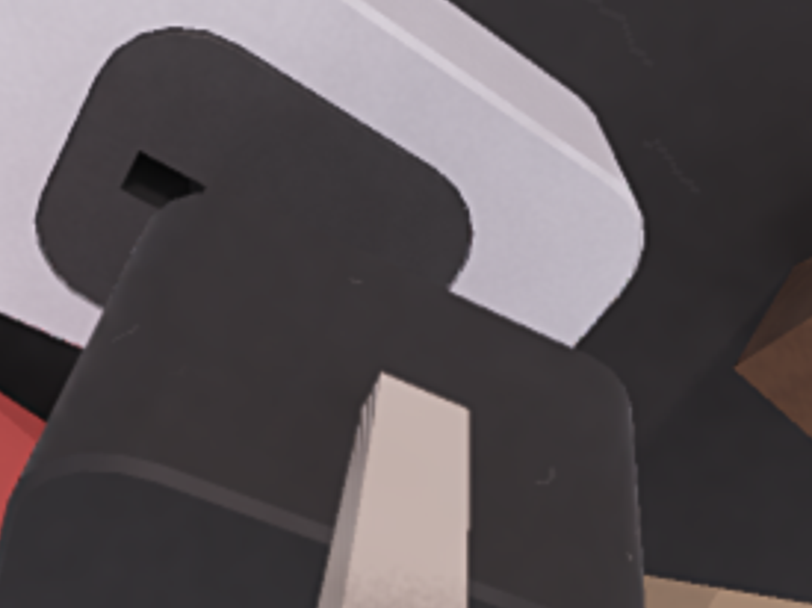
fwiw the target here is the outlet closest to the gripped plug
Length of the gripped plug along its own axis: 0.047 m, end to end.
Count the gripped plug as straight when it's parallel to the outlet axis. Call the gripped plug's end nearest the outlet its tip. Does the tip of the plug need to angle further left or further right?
Further left
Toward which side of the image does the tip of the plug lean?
Right
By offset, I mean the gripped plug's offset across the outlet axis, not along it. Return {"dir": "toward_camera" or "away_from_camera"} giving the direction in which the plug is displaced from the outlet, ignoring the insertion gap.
{"dir": "toward_camera"}
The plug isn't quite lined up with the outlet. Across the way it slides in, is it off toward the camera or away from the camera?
toward
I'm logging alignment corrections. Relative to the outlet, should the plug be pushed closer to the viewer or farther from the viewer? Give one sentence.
It should be pushed farther from the viewer.
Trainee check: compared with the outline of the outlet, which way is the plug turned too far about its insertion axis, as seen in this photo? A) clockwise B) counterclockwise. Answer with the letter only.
B
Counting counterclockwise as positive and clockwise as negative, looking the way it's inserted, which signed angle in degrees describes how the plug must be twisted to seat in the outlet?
-10°
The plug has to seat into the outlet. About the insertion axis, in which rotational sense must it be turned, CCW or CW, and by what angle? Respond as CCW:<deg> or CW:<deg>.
CW:10
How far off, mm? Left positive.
-13.0 mm
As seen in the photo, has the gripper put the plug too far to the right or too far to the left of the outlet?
It has put it too far to the right.
